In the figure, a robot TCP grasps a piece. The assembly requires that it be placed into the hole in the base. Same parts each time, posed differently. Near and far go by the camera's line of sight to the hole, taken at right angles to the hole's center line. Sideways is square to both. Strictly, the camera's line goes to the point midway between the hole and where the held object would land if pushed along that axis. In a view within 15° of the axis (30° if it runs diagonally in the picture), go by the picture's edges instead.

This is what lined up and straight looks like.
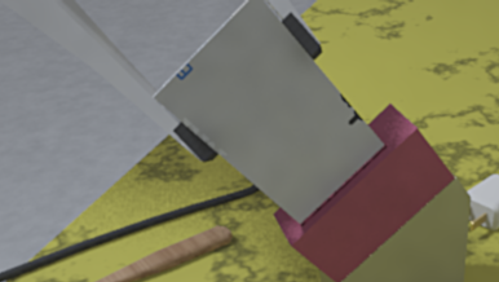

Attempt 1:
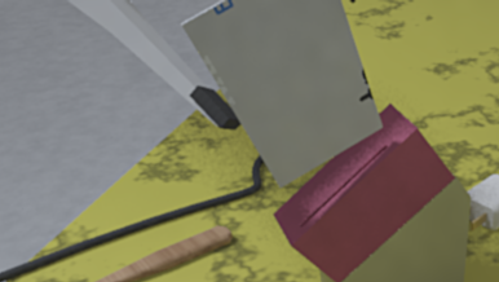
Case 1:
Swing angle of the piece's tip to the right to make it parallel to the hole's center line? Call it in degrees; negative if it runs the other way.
13.7
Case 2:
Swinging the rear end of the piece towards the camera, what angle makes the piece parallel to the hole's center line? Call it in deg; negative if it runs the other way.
-14.6
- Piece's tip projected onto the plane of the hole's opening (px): (351, 177)

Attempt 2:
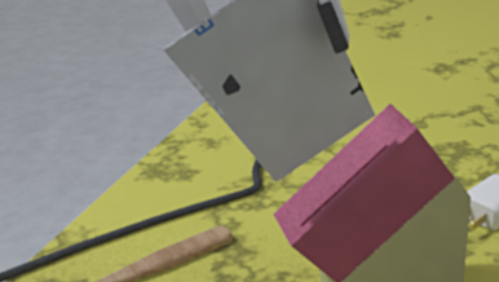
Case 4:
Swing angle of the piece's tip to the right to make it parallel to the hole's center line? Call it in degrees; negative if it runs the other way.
6.9
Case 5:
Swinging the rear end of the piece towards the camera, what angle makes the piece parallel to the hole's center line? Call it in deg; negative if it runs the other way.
-20.3
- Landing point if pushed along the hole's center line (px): (349, 173)

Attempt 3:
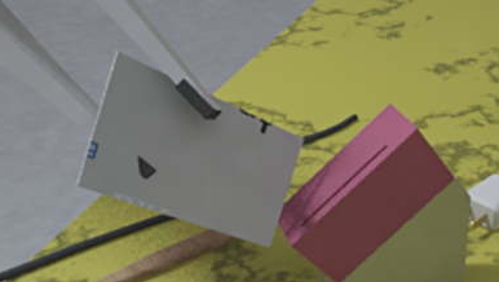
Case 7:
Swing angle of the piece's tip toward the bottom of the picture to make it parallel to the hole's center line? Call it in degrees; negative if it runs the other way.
18.7
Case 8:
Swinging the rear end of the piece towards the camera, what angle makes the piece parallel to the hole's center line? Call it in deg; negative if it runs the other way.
2.3
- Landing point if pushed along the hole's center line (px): (300, 206)

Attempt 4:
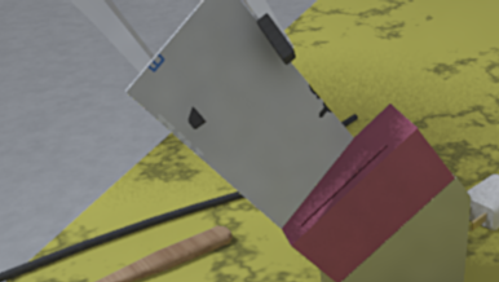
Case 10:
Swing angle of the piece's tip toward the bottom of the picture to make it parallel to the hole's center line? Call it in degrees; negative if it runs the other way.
-1.7
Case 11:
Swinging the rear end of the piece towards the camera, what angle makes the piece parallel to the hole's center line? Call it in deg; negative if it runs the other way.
-0.1
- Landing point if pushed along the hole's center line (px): (331, 196)

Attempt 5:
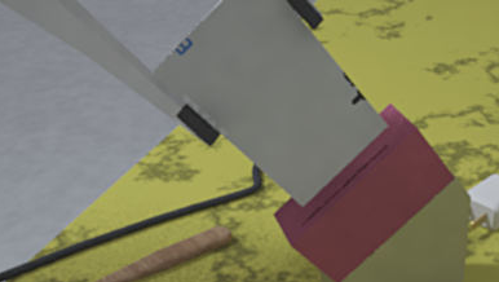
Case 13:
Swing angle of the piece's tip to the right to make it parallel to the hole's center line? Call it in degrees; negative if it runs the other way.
-0.2
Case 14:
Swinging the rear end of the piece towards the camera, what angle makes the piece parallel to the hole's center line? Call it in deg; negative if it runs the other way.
0.7
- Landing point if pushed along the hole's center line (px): (353, 175)

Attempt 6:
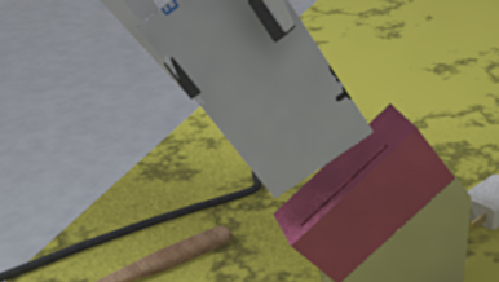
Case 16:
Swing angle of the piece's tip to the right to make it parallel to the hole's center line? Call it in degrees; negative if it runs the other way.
8.5
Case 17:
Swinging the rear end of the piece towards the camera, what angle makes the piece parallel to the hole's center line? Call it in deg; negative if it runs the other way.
14.5
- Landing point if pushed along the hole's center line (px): (343, 185)
